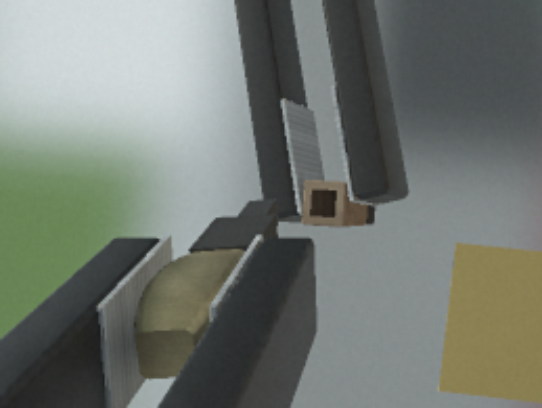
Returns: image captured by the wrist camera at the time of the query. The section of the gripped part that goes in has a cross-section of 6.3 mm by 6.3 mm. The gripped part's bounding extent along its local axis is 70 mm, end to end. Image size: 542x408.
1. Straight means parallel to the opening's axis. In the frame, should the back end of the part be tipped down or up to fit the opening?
up
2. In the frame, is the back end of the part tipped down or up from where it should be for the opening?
down
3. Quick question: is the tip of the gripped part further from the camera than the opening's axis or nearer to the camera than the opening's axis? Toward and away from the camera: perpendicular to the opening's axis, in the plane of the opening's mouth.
further
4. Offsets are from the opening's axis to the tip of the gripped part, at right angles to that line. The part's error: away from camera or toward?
Away from the camera.
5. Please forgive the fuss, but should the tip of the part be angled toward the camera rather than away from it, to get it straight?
Yes
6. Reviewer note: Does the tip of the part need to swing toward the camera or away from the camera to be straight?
The tip needs to swing 14° toward the camera.
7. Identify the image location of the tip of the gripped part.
(264, 212)
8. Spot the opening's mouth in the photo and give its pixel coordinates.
(323, 203)
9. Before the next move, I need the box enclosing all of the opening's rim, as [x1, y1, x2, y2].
[309, 188, 337, 217]
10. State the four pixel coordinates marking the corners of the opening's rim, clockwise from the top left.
(311, 188), (337, 190), (335, 217), (309, 216)
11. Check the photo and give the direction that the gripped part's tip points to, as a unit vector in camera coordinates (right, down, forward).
[-0.02, -0.19, 0.98]
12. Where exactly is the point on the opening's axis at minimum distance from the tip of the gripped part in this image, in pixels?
(280, 203)
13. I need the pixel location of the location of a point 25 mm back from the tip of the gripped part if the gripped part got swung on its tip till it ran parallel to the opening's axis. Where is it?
(208, 213)
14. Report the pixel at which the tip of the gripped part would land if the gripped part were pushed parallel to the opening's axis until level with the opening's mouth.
(309, 211)
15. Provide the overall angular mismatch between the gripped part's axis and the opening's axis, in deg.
22
